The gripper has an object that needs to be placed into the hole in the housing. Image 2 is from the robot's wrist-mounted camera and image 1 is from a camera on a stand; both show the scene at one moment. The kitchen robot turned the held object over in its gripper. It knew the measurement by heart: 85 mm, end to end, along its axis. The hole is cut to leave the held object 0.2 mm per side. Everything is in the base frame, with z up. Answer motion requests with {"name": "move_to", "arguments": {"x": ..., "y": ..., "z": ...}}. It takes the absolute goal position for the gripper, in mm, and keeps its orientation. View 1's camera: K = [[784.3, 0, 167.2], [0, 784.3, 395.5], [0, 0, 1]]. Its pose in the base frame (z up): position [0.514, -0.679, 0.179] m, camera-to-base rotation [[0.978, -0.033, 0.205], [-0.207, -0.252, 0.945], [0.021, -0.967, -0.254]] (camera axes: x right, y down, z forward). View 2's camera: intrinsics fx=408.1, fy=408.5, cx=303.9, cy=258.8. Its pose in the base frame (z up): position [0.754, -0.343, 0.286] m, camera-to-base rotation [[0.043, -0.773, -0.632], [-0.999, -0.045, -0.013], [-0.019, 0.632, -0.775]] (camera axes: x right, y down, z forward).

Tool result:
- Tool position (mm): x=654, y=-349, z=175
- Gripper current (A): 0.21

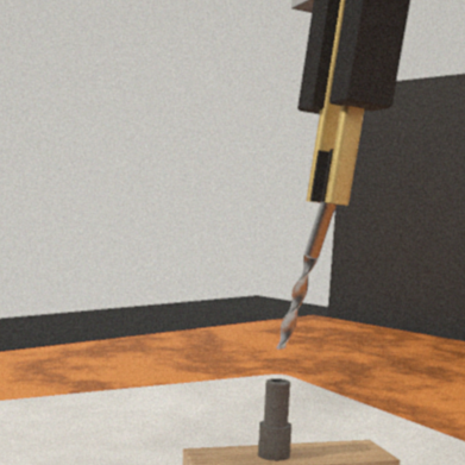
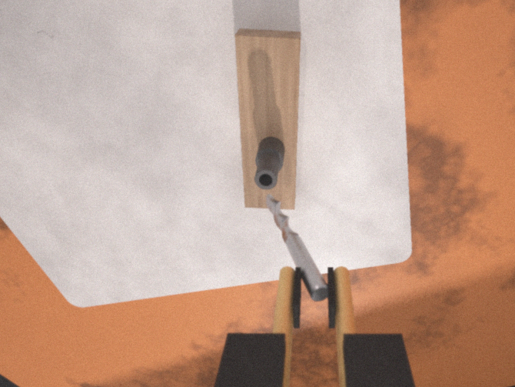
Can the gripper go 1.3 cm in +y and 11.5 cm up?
{"name": "move_to", "arguments": {"x": 654, "y": -336, "z": 290}}
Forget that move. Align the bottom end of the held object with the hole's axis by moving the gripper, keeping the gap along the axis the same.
{"name": "move_to", "arguments": {"x": 655, "y": -345, "z": 175}}
